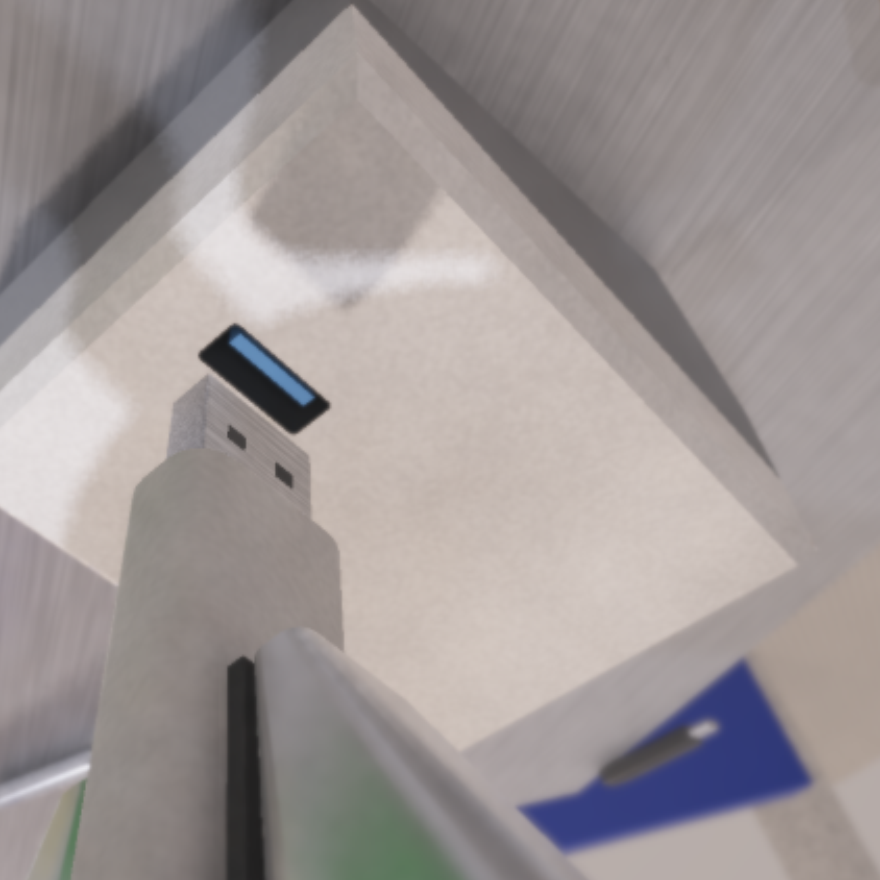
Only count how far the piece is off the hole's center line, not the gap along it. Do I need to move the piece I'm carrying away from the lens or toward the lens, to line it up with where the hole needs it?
I need to move it away from the lens.
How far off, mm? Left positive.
2 mm
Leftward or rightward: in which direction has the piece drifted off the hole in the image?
Leftward
